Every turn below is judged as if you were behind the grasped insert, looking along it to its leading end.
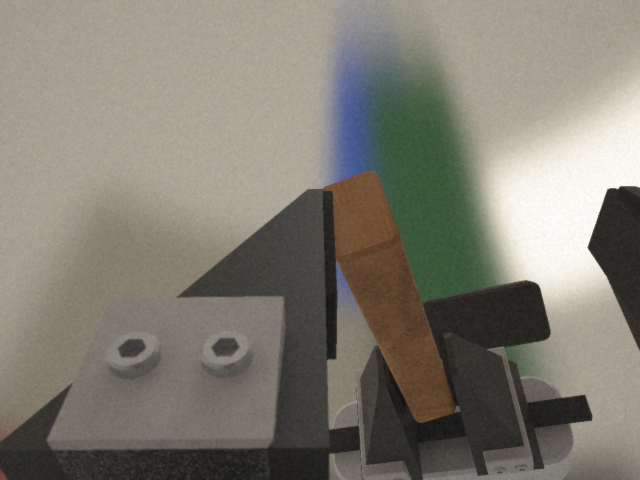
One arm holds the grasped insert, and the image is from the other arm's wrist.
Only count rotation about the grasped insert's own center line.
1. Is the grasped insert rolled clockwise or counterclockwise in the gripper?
Clockwise
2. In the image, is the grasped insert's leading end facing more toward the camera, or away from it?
Toward
